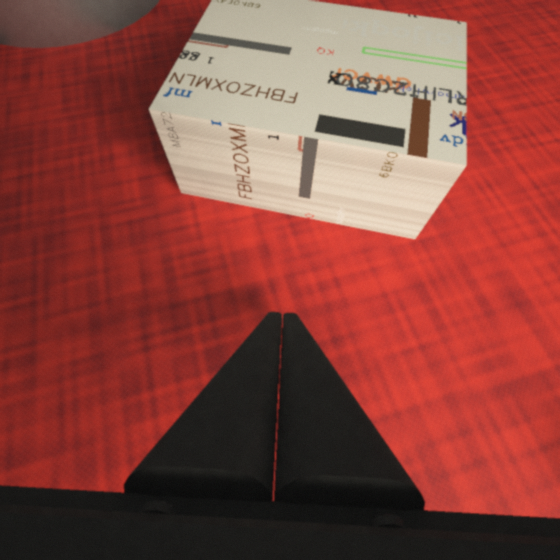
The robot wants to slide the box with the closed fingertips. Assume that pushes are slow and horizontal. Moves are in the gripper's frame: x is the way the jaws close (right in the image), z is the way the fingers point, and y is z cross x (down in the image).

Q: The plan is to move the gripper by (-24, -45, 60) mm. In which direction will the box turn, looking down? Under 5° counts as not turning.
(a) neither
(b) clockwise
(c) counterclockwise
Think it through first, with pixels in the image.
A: The push goes from (282, 320) to (235, 151).
In the image, it goes mostly up.
The center of mass is at (316, 112). Projected to the push's height, it's at (312, 138).
The push's line passes left of the center of mass.
Pushing up, left of the center of mass, turns it clockwise.
Answer: b

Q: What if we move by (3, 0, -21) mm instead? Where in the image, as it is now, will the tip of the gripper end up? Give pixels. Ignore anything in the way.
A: (290, 364)

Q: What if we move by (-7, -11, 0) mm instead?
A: (262, 291)

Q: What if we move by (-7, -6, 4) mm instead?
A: (264, 299)
